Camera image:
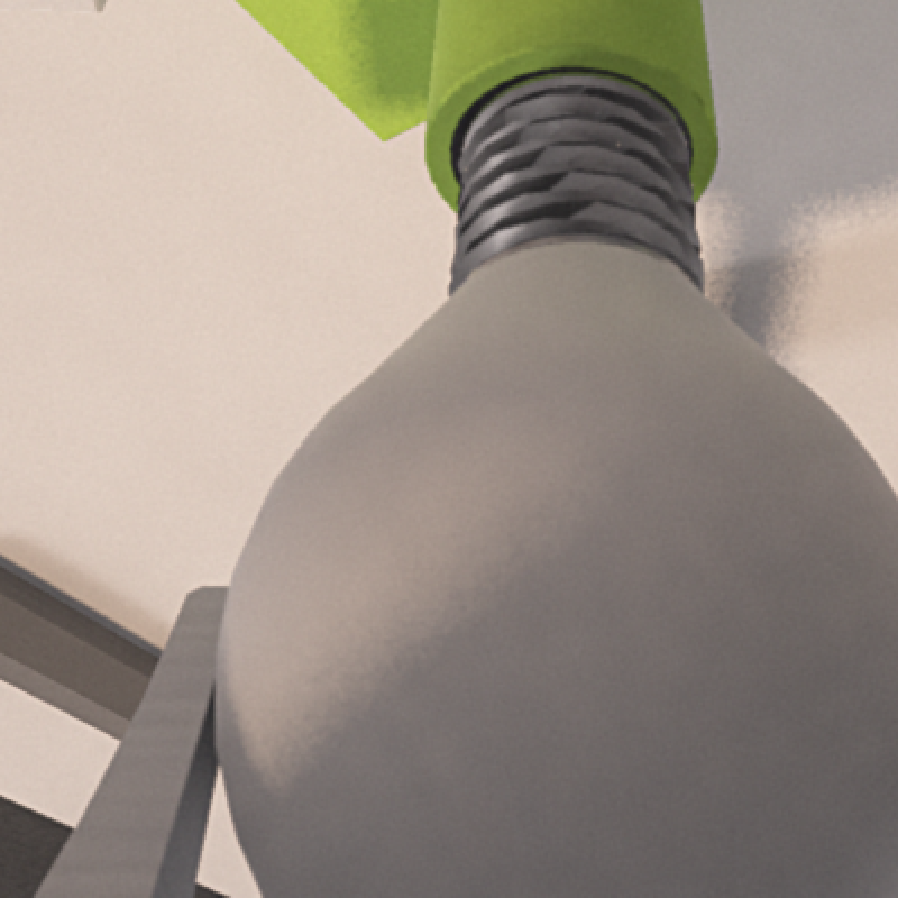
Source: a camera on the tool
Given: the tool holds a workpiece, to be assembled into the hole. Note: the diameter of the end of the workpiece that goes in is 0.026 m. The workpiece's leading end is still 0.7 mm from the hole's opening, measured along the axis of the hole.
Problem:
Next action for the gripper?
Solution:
Tilt the workpiece's rear end 3 degrees farther from the camera, pivoting on its leading end. Move the workpiece 0.0011 m farther from the camera. Then slide it straight in.
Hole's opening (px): [571, 158]
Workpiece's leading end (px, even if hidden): [575, 155]
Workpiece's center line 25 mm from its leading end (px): [577, 327]
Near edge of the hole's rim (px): [570, 66]
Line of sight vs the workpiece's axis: 42 degrees
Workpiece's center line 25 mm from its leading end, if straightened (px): [576, 335]
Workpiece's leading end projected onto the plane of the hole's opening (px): [575, 150]
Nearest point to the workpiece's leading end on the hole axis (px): [571, 162]
